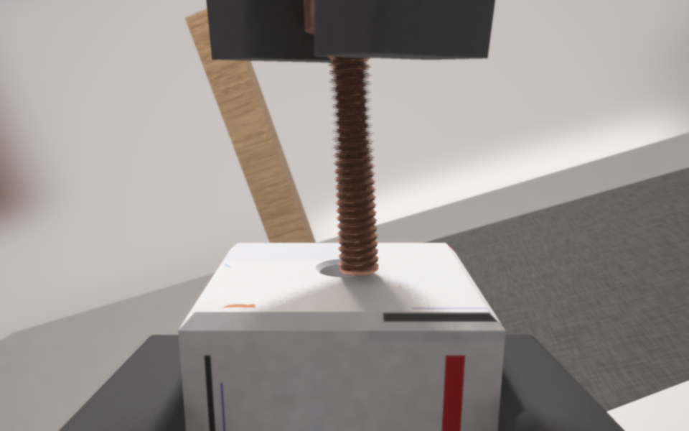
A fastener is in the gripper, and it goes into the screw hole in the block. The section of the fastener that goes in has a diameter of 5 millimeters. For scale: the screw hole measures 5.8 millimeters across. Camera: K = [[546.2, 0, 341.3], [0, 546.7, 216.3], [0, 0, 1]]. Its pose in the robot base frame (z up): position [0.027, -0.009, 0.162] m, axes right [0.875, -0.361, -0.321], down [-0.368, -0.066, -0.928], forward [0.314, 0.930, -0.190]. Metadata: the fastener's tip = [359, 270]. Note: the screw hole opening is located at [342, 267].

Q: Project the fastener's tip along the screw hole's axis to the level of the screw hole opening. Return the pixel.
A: [359, 276]
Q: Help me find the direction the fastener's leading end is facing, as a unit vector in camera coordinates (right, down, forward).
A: [0.05, 0.98, 0.19]
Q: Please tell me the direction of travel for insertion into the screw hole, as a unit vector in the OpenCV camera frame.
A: [0.00, 0.97, 0.25]
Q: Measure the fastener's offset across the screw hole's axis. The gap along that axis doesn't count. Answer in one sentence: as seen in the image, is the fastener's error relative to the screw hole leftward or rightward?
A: Its error is rightward.
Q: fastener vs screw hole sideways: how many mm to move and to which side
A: 2.1 mm, left
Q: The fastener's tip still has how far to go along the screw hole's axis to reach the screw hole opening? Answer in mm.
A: 0.7 mm
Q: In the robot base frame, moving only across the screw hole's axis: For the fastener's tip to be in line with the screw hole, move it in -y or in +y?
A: +y
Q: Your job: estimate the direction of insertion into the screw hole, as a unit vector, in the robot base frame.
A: [-0.28, 0.17, -0.95]
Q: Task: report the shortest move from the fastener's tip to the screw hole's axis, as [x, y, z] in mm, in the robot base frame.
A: [-0.6, 3.5, 0.8]
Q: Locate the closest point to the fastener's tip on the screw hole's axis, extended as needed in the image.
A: [342, 262]
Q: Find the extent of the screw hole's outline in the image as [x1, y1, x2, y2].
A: [319, 260, 365, 275]
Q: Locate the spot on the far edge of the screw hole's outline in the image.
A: [342, 260]
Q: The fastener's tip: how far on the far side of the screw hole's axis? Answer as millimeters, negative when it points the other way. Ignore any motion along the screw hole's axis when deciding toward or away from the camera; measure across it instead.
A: -3.0
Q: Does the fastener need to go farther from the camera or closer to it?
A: Farther from the camera, by 3.0 mm.
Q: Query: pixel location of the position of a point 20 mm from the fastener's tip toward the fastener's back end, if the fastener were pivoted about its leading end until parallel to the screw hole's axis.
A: [360, 102]
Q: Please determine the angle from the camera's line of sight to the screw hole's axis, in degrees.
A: 70°
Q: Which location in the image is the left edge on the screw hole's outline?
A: [319, 267]
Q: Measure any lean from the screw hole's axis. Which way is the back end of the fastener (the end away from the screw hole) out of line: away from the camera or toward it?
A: Away from the camera
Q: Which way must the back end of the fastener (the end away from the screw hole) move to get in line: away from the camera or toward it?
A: Toward it
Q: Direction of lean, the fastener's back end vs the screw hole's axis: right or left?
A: left
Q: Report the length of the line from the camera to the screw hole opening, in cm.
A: 7.0 cm
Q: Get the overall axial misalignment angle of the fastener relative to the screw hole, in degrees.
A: 5°
